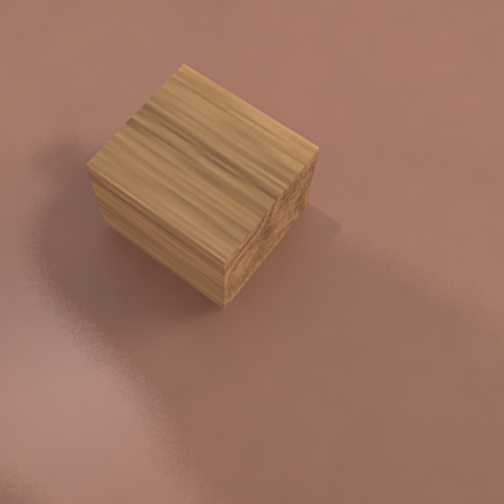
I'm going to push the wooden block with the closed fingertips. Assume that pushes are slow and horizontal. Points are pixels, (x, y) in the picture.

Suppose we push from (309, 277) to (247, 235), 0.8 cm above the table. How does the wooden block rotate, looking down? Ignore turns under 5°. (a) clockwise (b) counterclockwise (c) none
c
